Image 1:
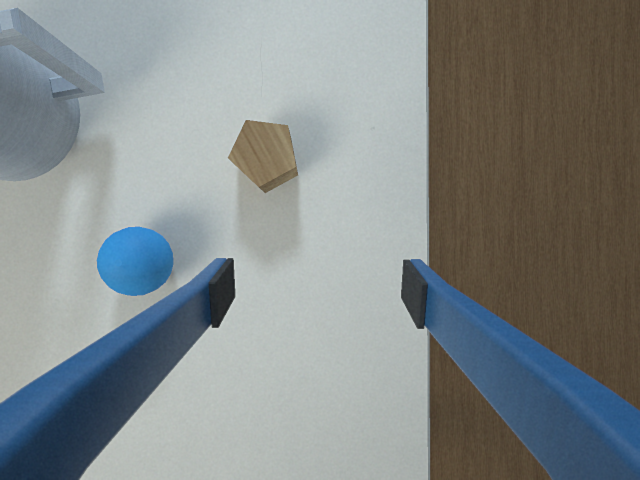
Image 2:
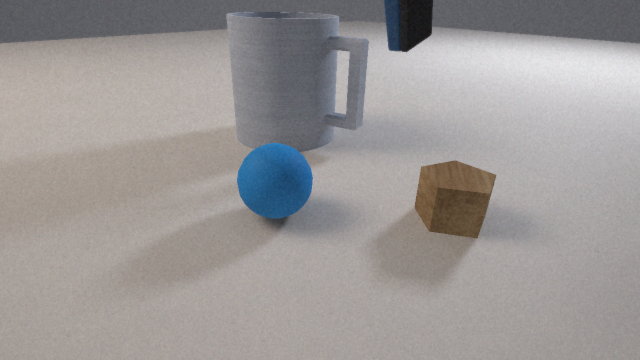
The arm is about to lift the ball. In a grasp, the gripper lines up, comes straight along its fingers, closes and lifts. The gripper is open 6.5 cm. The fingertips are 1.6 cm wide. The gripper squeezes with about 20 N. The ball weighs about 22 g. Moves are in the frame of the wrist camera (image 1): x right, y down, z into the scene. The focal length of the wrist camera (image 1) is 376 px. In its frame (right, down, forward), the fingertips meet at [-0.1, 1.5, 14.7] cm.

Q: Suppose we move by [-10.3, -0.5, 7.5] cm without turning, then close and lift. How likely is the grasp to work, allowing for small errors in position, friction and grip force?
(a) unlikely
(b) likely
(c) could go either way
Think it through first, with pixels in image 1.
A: Open fingertips: [88, 255] and [199, 256]
Their height above the table: 2.4 cm
Way in: clear.
The fingers overlap it by 1.8 cm from their tips.
Width at the pads: 3.9 cm
Once gripped, the pads press on it about 10° from head-on.
Weight: about 22 g
Center of mass: [136, 261]
The pads can hold that.
Answer: b
